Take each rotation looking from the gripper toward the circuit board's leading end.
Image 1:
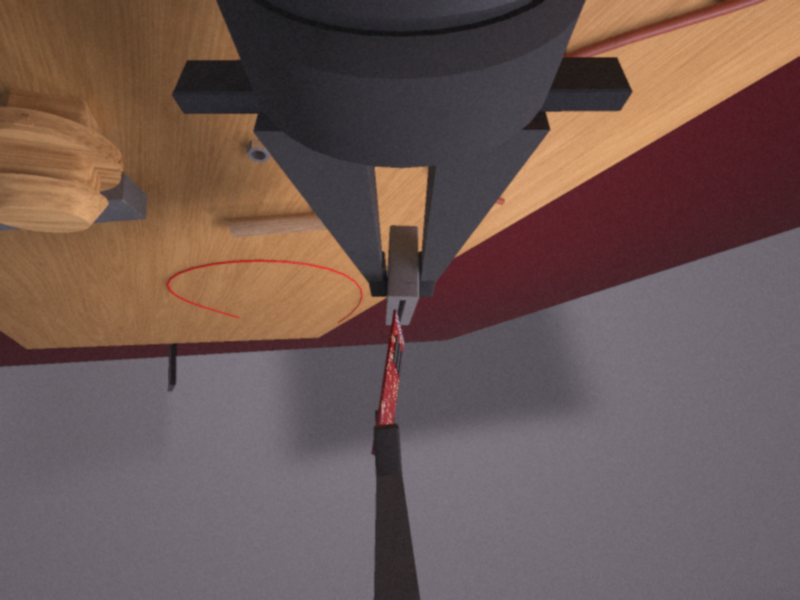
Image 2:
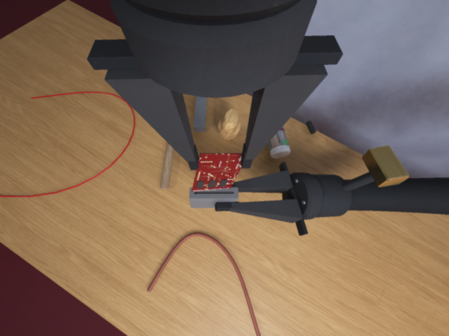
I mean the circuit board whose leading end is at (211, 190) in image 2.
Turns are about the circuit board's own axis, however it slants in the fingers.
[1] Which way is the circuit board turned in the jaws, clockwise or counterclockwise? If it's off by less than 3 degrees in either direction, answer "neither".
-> Counterclockwise

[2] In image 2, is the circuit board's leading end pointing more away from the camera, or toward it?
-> Away

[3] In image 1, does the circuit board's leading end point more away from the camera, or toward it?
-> Away
